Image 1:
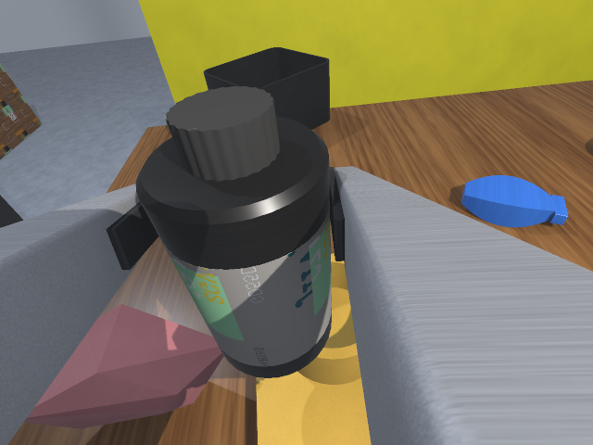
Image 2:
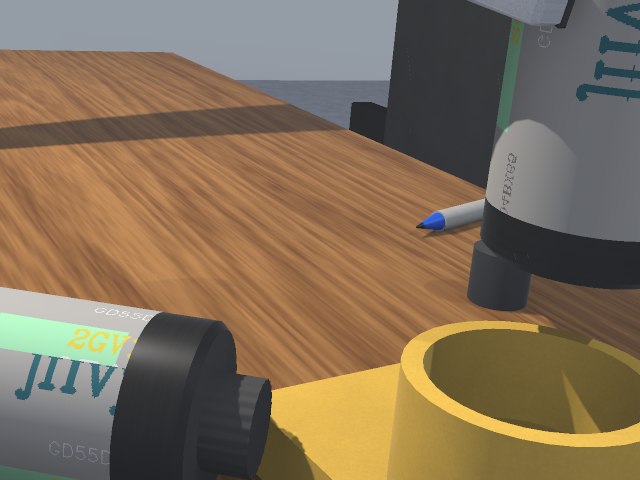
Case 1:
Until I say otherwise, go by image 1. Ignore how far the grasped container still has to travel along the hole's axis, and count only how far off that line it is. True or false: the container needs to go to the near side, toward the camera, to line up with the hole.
False
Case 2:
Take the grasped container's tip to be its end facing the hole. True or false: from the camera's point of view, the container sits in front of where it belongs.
True
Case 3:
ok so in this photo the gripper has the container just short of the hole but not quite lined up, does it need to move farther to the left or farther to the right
farther to the right
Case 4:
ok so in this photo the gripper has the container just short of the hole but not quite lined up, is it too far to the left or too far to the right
too far to the left
